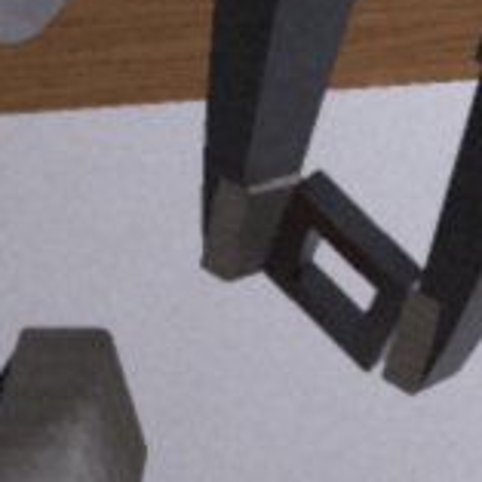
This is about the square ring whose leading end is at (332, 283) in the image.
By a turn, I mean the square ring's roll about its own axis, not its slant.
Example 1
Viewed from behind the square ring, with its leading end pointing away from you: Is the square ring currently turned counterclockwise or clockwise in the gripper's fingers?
Counterclockwise

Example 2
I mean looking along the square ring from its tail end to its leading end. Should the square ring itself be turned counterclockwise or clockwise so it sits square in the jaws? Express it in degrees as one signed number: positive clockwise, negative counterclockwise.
19

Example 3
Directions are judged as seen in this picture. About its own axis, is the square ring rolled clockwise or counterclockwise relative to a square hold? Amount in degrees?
19° clockwise

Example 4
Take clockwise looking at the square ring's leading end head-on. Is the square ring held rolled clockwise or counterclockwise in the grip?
Clockwise
